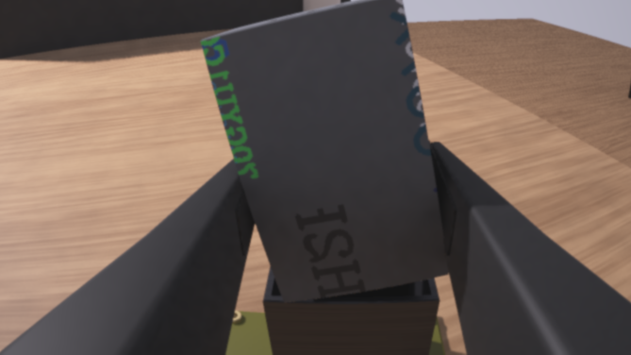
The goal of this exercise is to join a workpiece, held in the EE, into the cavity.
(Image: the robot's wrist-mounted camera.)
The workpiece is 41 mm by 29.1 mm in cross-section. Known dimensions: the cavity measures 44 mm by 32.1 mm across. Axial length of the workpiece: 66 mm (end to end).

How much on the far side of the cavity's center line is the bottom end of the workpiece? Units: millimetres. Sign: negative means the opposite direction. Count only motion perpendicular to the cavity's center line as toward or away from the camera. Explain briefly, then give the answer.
Bottom at (364, 258), cavity at (350, 259)
Gap along the axis ≈ 8.9 mm
Pushed straight in, it lands at (363, 281)
Its miss has a component of 22.0 px to the near side
Scale that way ≈ 2.28 px/mm
Offset = 22.0 / 2.28 = 9.6 mm
So: -9.6
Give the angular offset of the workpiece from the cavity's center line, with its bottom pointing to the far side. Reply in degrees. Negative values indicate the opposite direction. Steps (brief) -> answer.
If it were straight, the workpiece would be seen about 49° from end-on
It's seen about 56° from end-on
Its tail end leans 56 - 49 = 7° to the far side, so its bottom points to the near side
So: -7
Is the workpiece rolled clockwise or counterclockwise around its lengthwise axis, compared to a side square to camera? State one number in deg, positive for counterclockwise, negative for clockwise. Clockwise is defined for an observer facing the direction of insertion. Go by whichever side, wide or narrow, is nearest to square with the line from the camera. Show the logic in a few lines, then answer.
Across its bottom, its midline runs from (291, 270) to (438, 243)
Square to the camera, that would run from (290, 274) to (436, 239)
So it's rolled about 6° clockwise
So: -6
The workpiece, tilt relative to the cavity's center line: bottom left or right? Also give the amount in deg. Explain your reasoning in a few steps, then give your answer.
Bottom at (364, 258)
50 mm back along its center line: (320, 80)
If it were straight, that would be at (368, 81)
The difference has a component of 48.4 px left
At about 4.45 px/mm, that's 48.4 / 4.45 = 10.9 mm
Its tail end leans asin(10.9 / 50) = 13° that way, so its bottom points right
So: 13° right
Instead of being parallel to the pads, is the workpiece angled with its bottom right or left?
Right
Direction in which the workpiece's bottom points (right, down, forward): [0.21, 0.95, 0.23]
